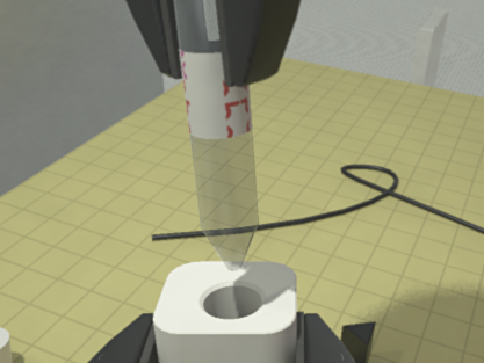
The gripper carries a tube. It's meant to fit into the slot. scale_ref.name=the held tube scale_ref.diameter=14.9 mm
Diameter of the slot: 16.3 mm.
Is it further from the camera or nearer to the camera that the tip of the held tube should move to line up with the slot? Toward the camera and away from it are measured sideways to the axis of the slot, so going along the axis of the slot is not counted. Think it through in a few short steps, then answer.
Tip at (234, 267), slot at (232, 299)
Gap along the axis ≈ 11.4 mm
Pushed straight in, it lands at (236, 303)
Its miss has a component of 4.3 px nearer to the camera
Scale that way ≈ 2.12 px/mm
Offset = 4.3 / 2.12 = 2.0 mm
So: further
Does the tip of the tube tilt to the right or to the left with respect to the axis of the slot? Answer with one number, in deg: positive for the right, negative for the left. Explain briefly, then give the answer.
Tip at (234, 267)
50 mm back along its center line: (216, 81)
If it were straight, that would be at (223, 81)
The difference has a component of 7.2 px to the left
At about 4.4 px/mm, that's 7.2 / 4.4 = 1.6 mm
Its rear end leans asin(1.6 / 50) = 2° that way, so its tip points to the right
So: +2
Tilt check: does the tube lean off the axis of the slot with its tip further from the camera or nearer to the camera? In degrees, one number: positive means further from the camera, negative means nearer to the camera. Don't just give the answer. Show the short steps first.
If it were straight, the tube would be seen about 58° from end-on
It's seen about 59° from end-on
Its rear end leans 59 - 58 = 1° further from the camera, so its tip points nearer to the camera
So: -1
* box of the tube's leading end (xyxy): [227, 263, 241, 271]
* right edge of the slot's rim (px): (261, 296)
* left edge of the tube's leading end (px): (227, 268)
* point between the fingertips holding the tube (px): (218, 77)
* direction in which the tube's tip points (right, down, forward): [0.03, 0.91, 0.42]
